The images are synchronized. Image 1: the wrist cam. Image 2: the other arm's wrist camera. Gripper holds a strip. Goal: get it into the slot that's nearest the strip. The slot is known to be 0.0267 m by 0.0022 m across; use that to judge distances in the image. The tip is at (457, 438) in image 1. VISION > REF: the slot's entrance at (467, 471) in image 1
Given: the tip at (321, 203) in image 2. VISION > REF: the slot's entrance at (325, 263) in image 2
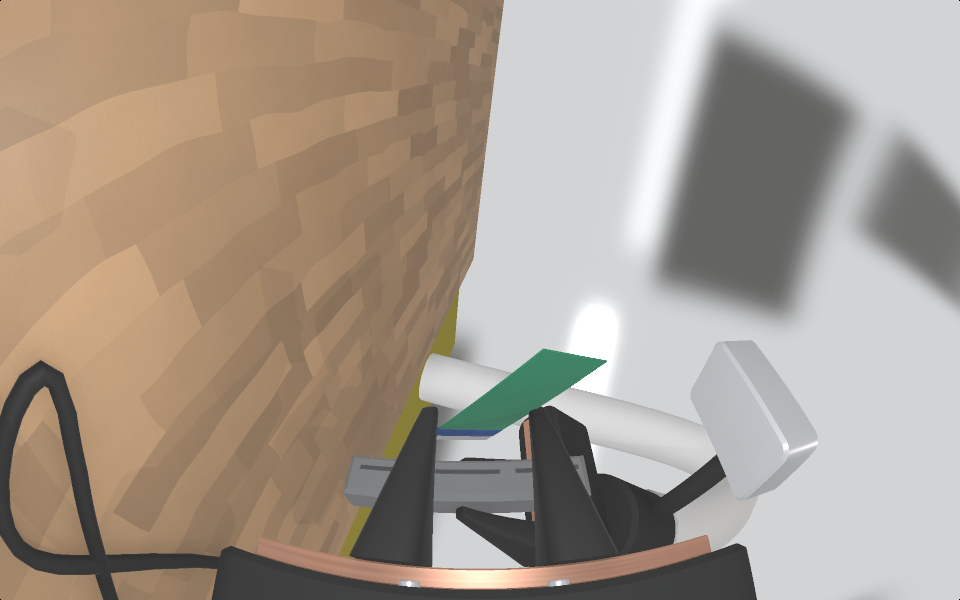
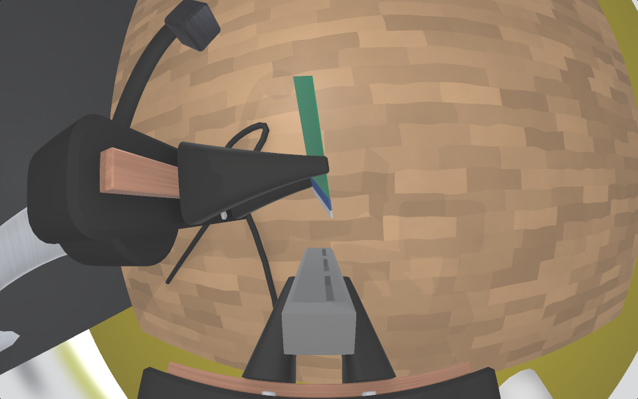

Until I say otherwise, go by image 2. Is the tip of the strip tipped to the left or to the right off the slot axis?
Right
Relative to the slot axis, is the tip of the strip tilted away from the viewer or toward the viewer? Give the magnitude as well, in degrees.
Away, 36 degrees
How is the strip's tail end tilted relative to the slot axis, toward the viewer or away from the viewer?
Toward
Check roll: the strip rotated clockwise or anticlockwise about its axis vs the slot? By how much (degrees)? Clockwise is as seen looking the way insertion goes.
Anticlockwise, 17 degrees
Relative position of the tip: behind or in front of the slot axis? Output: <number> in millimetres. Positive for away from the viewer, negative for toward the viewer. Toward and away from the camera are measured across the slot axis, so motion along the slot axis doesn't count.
+2
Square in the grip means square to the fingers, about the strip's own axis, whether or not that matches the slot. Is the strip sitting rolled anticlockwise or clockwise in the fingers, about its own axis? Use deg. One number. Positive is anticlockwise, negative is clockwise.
+14
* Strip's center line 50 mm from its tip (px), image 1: (556, 371)
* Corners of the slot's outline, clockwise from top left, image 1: (435, 468), (499, 468), (499, 473), (435, 473)
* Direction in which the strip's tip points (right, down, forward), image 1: [-0.56, 0.60, 0.57]
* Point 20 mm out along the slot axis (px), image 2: (326, 221)
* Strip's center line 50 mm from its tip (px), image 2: (304, 96)
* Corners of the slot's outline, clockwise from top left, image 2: (323, 258), (327, 258), (329, 270), (324, 270)
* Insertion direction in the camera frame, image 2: [0.00, 1.00, -0.05]
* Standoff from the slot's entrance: 28 mm
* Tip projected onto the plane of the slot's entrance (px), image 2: (321, 263)
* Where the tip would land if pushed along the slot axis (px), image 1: (462, 475)
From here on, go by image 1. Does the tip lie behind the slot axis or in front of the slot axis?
In front
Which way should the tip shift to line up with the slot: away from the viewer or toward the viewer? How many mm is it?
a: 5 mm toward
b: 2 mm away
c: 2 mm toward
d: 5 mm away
b
